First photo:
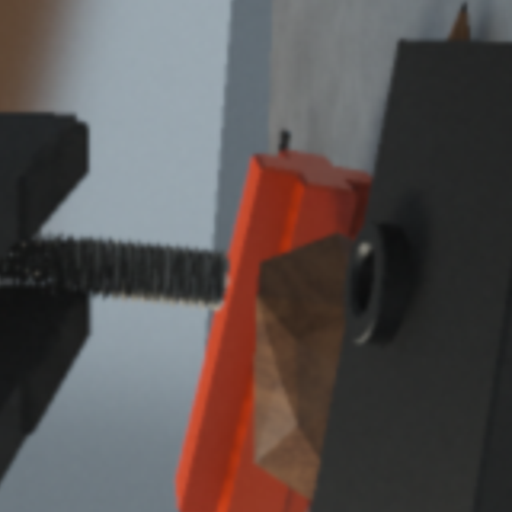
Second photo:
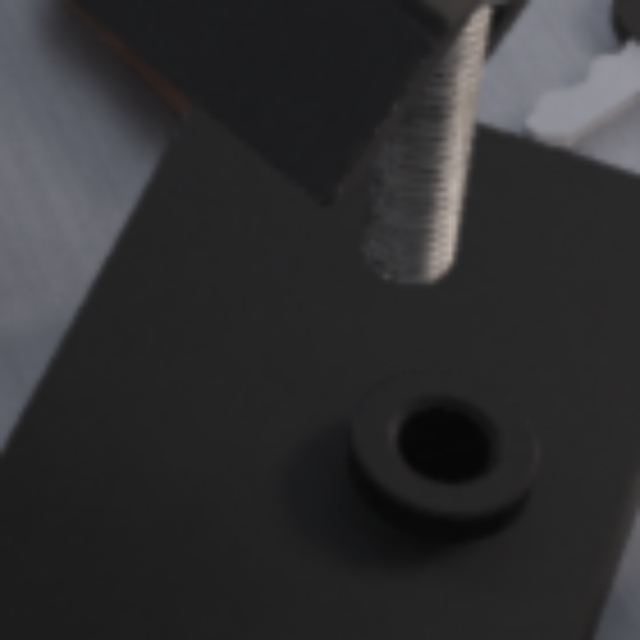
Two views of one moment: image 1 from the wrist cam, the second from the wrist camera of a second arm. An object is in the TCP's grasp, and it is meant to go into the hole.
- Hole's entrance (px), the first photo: (361, 280)
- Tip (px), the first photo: (222, 280)
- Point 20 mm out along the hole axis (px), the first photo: (230, 261)
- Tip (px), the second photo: (407, 253)
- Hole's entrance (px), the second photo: (444, 439)
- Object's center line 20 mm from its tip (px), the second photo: (430, 94)
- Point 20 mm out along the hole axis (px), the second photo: (474, 302)
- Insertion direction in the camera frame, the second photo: [0.03, 0.74, 0.67]
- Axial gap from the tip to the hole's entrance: 22 mm
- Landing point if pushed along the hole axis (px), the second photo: (379, 405)
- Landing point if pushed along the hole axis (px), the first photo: (374, 300)
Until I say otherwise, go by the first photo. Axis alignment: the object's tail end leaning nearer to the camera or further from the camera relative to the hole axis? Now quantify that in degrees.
Nearer, 1 deg
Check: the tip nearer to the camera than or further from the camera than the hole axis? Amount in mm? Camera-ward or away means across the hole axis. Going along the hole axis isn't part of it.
Nearer, 6 mm
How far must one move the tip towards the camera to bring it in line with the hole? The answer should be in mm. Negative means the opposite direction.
-6
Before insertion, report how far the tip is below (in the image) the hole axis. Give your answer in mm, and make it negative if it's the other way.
+3
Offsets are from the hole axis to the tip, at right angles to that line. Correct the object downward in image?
No
